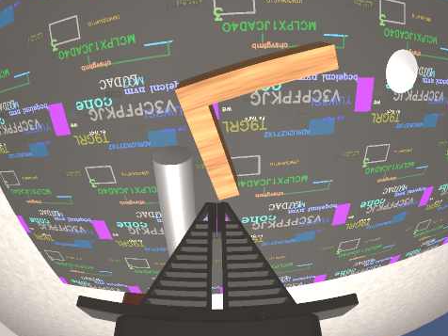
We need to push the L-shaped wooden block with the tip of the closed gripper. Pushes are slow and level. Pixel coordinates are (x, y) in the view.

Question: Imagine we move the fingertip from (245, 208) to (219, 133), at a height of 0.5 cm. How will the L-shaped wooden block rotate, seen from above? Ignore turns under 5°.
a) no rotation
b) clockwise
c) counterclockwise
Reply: b

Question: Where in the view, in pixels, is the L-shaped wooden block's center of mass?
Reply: (238, 106)

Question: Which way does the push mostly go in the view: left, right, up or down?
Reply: up
